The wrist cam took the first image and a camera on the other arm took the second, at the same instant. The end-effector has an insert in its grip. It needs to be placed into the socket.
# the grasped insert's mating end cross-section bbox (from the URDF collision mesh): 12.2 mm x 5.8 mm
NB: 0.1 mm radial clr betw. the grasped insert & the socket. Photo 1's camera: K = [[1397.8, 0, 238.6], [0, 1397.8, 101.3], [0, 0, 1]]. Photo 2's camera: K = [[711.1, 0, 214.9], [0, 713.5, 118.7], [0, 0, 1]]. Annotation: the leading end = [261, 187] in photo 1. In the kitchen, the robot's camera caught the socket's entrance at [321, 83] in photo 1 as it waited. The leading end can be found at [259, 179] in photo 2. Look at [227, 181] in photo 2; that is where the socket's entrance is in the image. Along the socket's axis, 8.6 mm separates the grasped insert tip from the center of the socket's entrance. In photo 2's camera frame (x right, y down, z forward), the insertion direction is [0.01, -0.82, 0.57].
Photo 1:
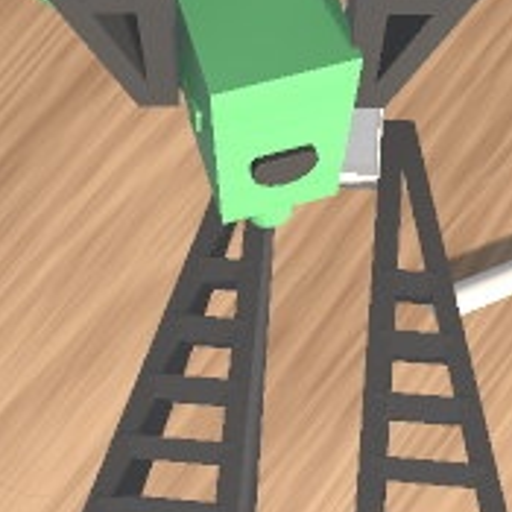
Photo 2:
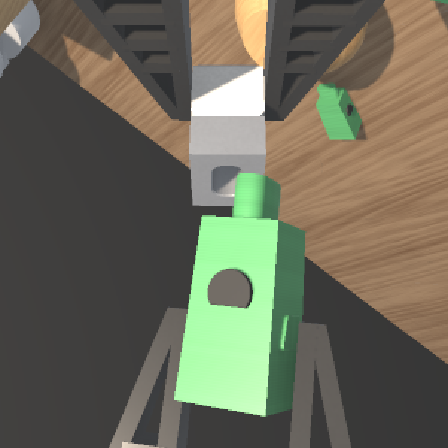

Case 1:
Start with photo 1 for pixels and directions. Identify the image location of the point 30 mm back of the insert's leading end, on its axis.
[262, 57]
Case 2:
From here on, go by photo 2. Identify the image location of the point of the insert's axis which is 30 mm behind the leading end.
[243, 349]
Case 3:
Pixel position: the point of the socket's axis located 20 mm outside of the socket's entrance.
[226, 271]
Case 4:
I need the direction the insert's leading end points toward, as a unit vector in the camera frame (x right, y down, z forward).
[0.11, -0.96, 0.25]
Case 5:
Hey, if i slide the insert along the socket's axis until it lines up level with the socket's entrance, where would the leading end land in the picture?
[258, 140]
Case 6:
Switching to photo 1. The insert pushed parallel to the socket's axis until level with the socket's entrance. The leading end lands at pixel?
[269, 196]
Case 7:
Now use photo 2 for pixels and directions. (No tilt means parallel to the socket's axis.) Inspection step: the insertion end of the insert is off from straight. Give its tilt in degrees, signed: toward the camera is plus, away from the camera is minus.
20°
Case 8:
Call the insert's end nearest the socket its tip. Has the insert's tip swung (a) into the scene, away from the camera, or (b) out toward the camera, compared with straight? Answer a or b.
b
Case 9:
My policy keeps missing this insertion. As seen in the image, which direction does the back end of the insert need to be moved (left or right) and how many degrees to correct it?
Right, 6 degrees
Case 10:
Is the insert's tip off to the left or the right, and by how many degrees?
The right, 6°
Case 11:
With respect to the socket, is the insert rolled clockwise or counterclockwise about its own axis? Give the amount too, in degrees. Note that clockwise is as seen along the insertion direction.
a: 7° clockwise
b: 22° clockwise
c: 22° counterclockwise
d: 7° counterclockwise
c
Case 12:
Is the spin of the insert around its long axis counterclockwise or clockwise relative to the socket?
counterclockwise
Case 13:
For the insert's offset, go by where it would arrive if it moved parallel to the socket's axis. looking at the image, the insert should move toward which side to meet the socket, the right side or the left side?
the left side
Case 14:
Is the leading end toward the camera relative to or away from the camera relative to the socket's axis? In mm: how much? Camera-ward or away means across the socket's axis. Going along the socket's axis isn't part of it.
toward, 15.8 mm
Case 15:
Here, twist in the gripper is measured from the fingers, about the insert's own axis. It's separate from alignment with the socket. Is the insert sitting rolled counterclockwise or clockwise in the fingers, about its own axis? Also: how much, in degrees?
counterclockwise, 17°
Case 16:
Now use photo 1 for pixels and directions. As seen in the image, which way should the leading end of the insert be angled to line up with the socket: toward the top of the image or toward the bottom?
top
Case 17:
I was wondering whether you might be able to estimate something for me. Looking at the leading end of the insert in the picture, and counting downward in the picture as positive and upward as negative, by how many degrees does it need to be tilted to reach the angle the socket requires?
-20°
